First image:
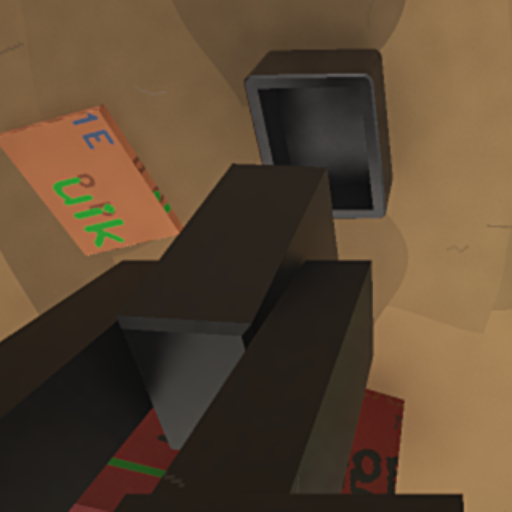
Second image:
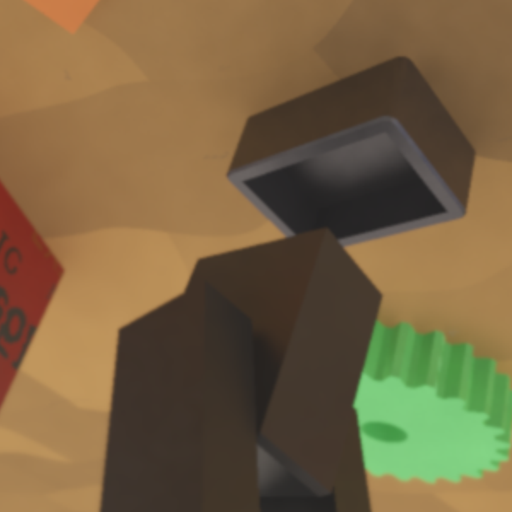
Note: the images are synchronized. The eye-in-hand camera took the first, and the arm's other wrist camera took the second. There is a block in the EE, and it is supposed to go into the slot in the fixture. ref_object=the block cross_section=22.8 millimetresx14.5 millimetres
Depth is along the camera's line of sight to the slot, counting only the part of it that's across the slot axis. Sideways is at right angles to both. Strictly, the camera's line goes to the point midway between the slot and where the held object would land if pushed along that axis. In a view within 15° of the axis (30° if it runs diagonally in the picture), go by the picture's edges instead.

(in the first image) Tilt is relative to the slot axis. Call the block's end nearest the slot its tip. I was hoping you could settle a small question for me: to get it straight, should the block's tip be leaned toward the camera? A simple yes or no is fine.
No

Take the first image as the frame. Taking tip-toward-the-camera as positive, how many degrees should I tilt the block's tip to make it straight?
-1.5 degrees

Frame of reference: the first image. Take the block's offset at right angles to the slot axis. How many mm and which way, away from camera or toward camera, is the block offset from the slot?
4.7 mm away from the camera.

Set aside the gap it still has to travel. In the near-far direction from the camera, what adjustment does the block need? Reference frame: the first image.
Move it nearer the camera.

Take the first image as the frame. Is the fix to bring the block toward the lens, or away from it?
Toward the lens, 4.7 mm.

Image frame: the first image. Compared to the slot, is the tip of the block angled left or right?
Right.

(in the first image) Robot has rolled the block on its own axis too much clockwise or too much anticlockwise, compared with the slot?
clockwise

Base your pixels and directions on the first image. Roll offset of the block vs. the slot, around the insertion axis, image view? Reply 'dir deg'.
cw 1.5

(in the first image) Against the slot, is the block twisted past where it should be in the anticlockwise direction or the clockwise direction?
clockwise
